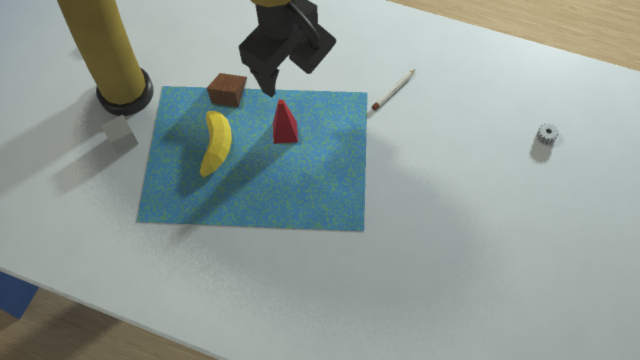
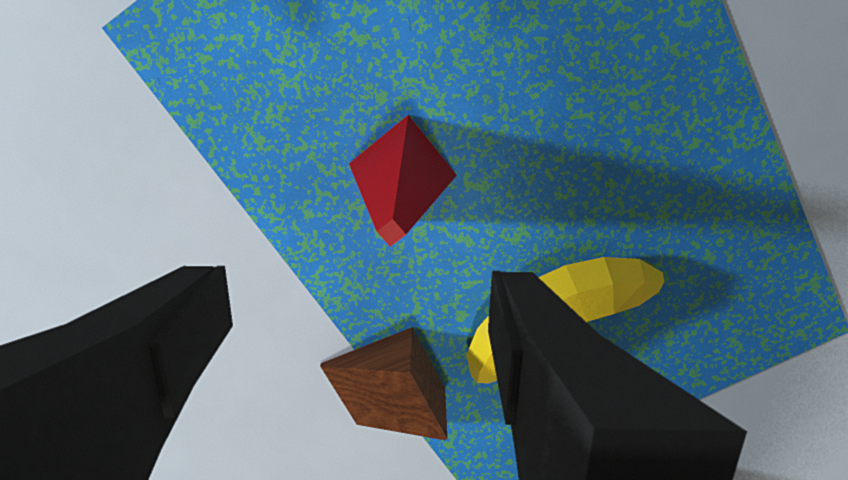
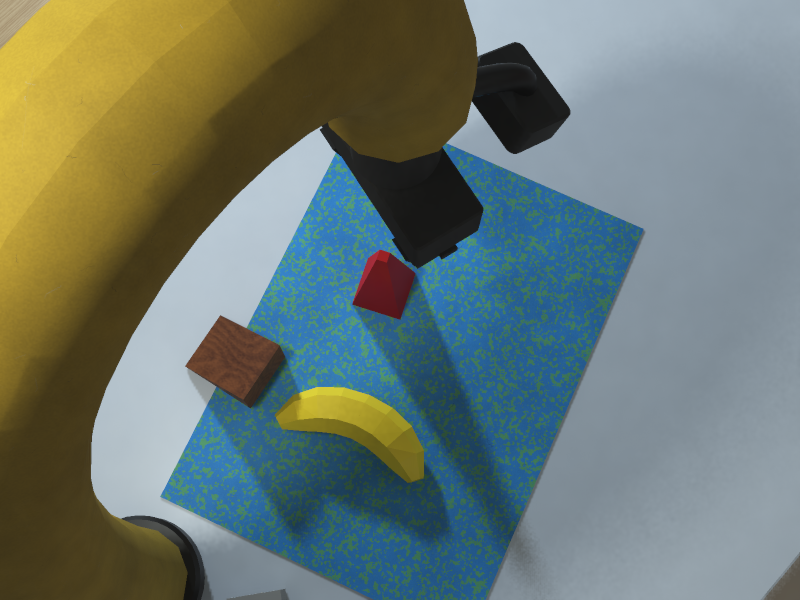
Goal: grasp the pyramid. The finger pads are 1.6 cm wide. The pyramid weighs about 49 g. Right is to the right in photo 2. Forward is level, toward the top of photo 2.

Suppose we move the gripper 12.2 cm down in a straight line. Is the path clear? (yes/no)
yes
